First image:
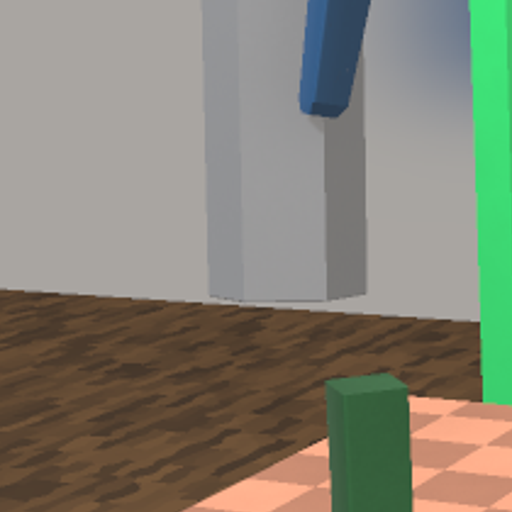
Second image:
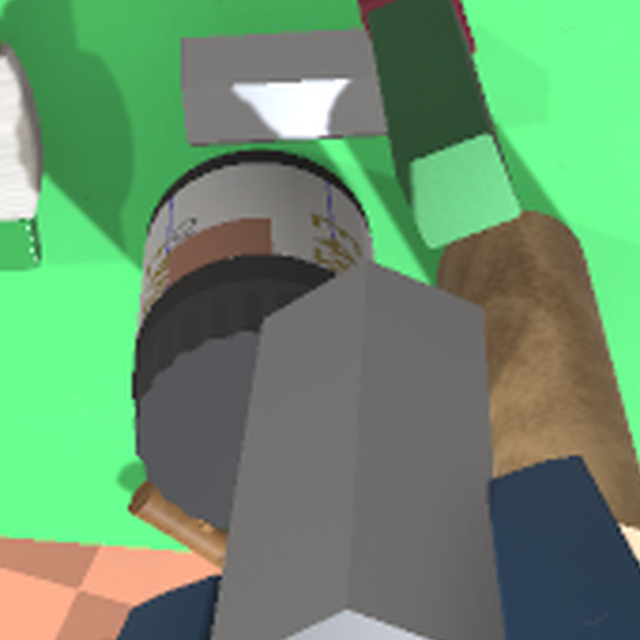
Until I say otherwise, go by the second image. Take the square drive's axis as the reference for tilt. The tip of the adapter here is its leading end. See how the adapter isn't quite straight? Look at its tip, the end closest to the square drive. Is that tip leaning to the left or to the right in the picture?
Right
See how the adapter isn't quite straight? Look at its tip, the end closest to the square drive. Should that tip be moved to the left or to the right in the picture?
Left
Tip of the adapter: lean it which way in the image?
Left
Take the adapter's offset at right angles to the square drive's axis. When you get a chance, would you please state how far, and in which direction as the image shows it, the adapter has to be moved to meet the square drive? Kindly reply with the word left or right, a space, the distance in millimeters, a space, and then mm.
right 10.2 mm
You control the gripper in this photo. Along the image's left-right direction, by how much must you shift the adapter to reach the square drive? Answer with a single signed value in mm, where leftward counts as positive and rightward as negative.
-10.2 mm
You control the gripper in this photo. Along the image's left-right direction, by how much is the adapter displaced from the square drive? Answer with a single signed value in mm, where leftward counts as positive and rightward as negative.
+10.2 mm
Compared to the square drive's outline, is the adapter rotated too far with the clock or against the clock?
against
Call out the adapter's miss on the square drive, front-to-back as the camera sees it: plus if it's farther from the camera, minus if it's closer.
+9.7 mm
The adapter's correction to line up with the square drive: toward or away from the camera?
Toward
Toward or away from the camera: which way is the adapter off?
Away from the camera
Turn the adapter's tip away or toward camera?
toward
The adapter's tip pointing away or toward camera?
away
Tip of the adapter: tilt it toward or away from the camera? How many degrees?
Toward, 2°
